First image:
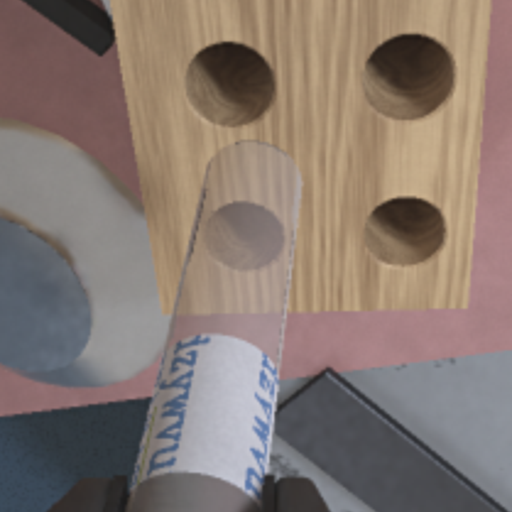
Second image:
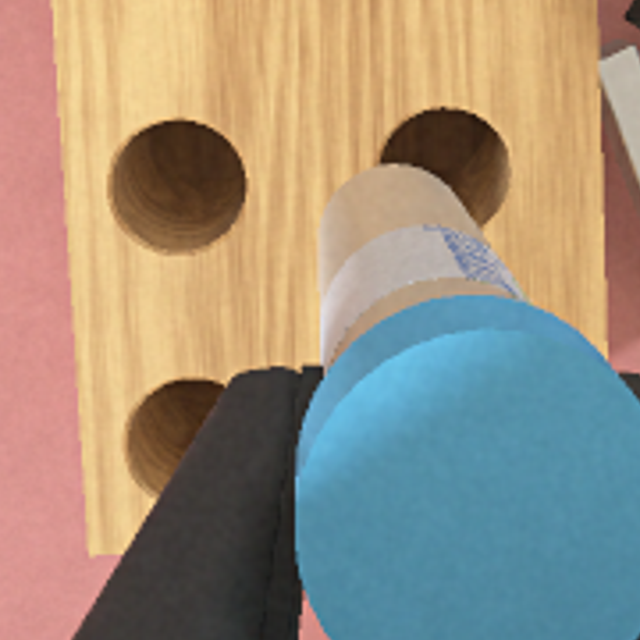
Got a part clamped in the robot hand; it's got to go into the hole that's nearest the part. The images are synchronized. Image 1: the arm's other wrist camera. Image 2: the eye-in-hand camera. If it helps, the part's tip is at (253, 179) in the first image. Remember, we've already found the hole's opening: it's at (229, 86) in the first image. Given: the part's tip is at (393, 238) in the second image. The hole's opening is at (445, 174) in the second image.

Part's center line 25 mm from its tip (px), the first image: (239, 260)
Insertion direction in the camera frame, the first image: [0.05, -0.65, 0.76]
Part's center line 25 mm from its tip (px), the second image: (404, 273)
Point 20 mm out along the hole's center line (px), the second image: (450, 205)
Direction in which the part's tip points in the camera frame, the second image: [-0.10, 0.00, 1.00]
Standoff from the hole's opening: 41.3 mm
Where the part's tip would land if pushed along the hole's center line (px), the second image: (392, 168)
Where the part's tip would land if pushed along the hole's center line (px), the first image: (264, 90)

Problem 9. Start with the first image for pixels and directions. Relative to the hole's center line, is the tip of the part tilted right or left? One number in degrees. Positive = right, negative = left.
2

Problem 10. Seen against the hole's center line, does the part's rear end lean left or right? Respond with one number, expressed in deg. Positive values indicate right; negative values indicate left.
-2

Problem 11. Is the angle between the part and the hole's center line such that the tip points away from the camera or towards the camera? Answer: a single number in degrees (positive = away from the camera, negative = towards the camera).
-7

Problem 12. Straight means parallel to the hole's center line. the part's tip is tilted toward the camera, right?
yes

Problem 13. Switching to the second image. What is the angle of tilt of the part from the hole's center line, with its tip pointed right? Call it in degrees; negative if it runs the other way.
-3

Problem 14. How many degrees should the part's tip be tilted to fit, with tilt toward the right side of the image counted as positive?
3°
